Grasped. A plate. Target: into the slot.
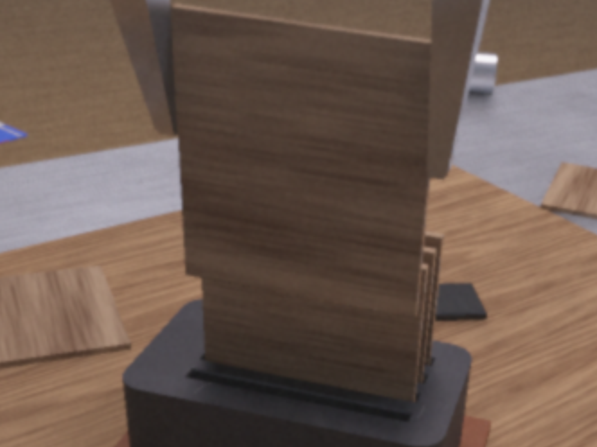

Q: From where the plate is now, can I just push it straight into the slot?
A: Yes. It's lined up and straight, so slide it straight in.

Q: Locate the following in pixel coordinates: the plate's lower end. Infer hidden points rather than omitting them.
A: (299, 294)

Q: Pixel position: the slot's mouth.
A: (297, 394)

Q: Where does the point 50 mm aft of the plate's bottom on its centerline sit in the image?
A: (303, 76)

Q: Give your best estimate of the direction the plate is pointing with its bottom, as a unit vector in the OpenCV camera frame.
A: [-0.07, 0.82, 0.56]

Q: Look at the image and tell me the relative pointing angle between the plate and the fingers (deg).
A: 11°

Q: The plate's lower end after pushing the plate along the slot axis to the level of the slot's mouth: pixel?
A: (298, 395)
